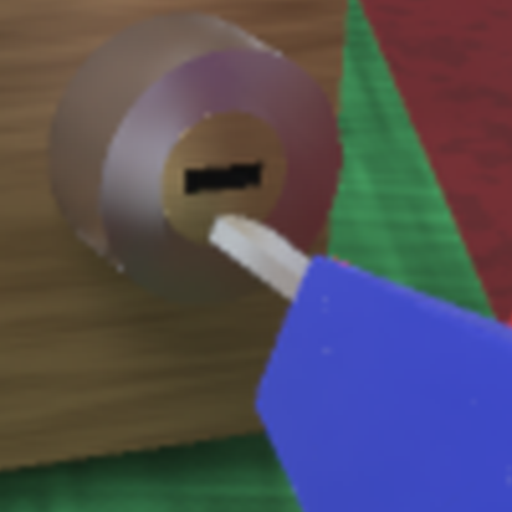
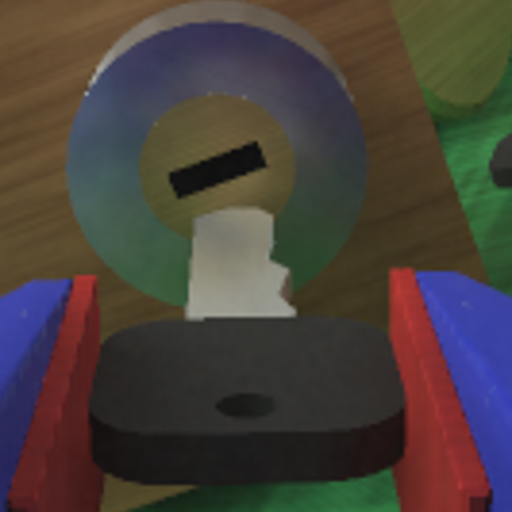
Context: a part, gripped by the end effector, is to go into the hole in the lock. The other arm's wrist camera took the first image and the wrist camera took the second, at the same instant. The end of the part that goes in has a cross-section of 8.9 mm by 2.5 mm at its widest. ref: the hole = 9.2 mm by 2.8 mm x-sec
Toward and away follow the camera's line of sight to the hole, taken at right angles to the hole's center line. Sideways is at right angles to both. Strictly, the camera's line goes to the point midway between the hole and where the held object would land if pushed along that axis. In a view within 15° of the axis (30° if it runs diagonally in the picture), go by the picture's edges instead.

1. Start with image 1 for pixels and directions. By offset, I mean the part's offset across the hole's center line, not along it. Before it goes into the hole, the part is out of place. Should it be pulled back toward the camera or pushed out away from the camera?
Pulled back

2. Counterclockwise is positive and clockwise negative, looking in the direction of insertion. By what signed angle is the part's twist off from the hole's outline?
-20°

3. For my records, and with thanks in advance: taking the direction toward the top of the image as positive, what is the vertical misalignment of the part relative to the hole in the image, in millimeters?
-3.5 mm

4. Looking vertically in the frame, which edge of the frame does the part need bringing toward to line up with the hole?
The top edge

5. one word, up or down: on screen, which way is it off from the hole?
down
